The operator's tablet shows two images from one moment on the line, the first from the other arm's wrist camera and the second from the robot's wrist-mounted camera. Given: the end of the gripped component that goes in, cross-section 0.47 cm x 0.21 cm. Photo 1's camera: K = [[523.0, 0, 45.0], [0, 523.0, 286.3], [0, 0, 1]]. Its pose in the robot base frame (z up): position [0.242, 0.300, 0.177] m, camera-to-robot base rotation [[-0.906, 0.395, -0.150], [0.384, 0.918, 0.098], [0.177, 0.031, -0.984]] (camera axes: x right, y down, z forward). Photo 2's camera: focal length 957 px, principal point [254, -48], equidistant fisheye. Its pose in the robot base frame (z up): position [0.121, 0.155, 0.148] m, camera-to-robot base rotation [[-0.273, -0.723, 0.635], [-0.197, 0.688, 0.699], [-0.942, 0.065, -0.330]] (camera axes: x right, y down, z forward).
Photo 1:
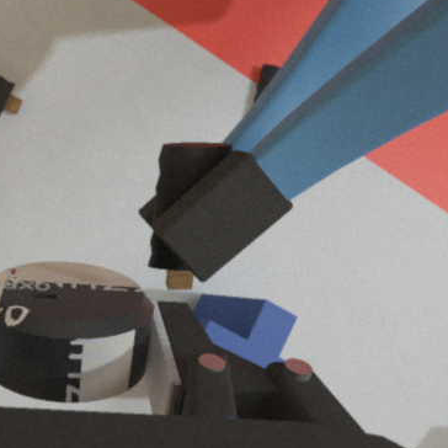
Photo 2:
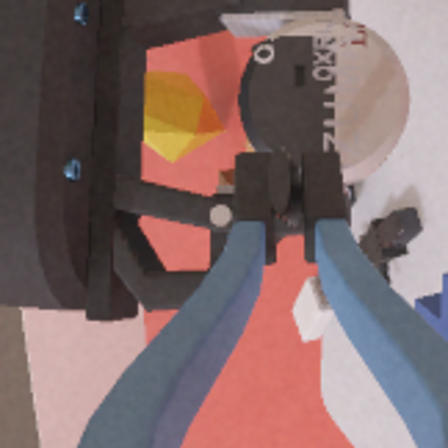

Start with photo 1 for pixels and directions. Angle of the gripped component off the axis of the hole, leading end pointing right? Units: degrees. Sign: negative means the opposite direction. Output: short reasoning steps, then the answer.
Leading end at [178, 287]
20 mm back along its center line: [191, 188]
If it were straight, that would be at [194, 186]
The difference has a component of 3.4 px left
At about 5.67 px/mm, that's 3.4 / 5.67 = 0.6 mm
Its rear end leans asin(0.6 / 20) = 2° that way, so its leading end points right
Answer: 2
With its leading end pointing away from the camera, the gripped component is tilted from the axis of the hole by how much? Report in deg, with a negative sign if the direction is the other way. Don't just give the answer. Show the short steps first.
Leading end at [178, 287]
20 mm back along its center line: [191, 188]
If it were straight, that would be at [194, 186]
The difference has a component of 2.2 px towards the camera
At about 1.23 px/mm, that's 2.2 / 1.23 = 1.8 mm
Its rear end leans asin(1.8 / 20) = 5° that way, so its leading end points away from the camera
Answer: 5
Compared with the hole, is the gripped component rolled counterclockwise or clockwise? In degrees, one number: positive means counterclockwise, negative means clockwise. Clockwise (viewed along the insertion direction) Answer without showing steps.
3
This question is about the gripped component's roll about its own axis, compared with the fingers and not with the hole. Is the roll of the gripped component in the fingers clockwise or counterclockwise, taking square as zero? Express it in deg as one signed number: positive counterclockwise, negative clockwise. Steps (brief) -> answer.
Across its leading end, its midline runs from [166, 287] to [190, 287]
Square in the fingers, that would run from [166, 287] to [190, 287]
So it's rolled about 0°
Answer: 0
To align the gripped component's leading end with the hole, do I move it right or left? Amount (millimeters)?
26.0 mm left
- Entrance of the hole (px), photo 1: [44, 296]
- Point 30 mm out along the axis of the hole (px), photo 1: [52, 141]
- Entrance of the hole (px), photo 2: [299, 76]
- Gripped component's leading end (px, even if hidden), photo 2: [295, 197]
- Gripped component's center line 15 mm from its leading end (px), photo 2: [287, 189]
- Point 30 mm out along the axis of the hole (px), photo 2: [296, 43]
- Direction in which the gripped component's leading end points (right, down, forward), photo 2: [0.15, 0.36, 0.92]
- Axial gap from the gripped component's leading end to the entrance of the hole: 3.5 mm
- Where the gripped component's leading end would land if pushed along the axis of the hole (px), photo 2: [296, 199]
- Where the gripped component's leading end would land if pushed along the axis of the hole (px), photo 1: [175, 303]
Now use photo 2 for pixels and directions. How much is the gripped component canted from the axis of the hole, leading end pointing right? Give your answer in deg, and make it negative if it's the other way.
5
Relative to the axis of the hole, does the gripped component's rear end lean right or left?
Left
